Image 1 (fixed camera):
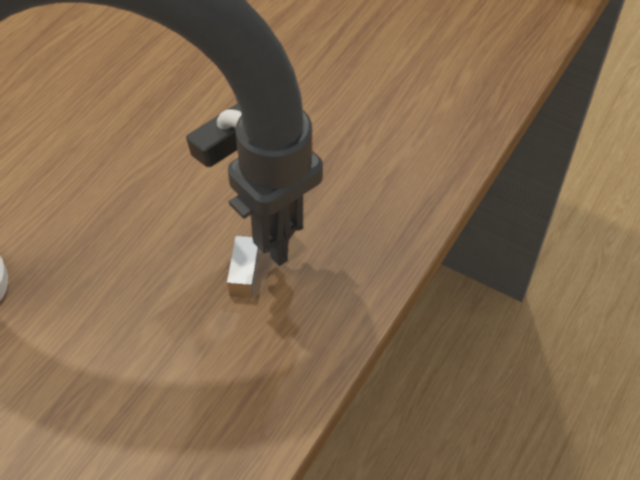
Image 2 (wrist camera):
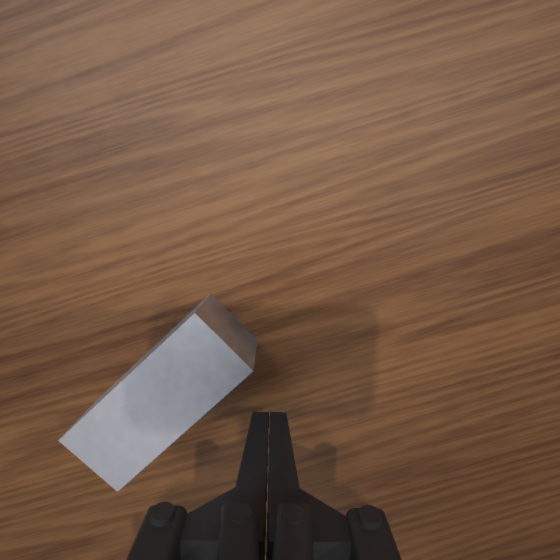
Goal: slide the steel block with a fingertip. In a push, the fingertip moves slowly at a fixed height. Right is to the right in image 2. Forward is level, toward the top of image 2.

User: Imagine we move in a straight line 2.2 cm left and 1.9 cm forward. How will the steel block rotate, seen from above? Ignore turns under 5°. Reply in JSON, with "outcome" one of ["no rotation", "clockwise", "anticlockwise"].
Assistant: {"outcome": "anticlockwise"}
